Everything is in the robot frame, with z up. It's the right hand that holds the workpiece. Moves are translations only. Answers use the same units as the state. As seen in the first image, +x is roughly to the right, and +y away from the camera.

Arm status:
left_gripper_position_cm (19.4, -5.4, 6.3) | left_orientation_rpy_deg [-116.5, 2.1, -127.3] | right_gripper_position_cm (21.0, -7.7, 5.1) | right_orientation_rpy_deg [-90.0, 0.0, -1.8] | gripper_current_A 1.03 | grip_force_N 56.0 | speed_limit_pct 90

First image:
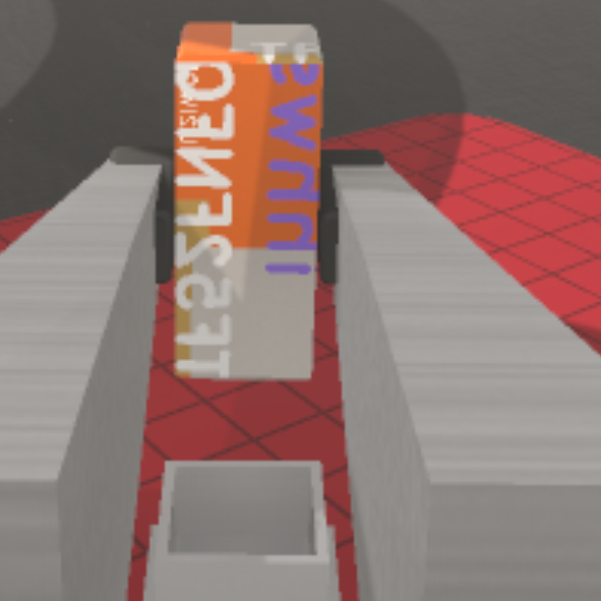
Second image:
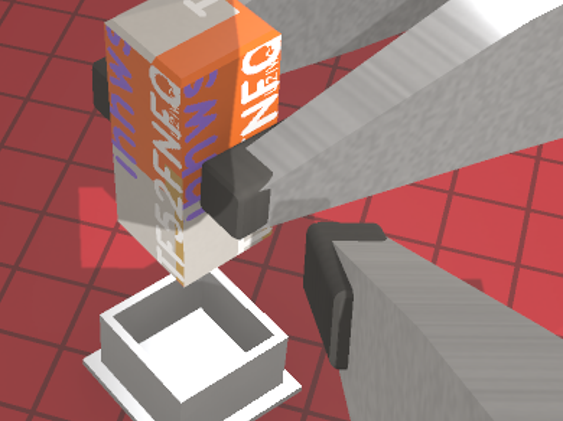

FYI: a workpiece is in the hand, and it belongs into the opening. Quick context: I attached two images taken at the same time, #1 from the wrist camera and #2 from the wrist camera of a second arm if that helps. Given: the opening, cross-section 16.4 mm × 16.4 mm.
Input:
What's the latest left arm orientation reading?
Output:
[-116.5, 2.1, -127.3]
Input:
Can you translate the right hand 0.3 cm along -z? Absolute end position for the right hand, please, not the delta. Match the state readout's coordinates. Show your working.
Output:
Now at (21.0, -7.7, 5.1)
Move by (0.0, 0.0, -0.3)
x: 21.0 + 0.0 = 21.0
y: -7.7 + 0.0 = -7.7
z: 5.1 - 0.3 = 4.8
Answer: (21.0, -7.7, 4.8)
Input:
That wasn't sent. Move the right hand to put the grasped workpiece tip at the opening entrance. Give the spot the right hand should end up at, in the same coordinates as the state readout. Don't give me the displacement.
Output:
(21.0, -7.7, 3.1)
